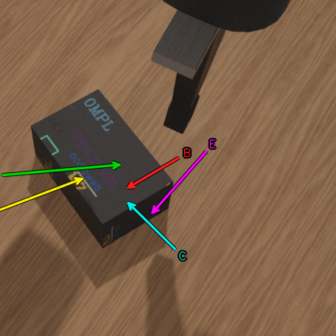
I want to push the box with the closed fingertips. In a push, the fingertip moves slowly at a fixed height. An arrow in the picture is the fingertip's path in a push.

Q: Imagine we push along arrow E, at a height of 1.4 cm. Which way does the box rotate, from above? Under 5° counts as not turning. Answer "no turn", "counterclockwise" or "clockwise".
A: clockwise
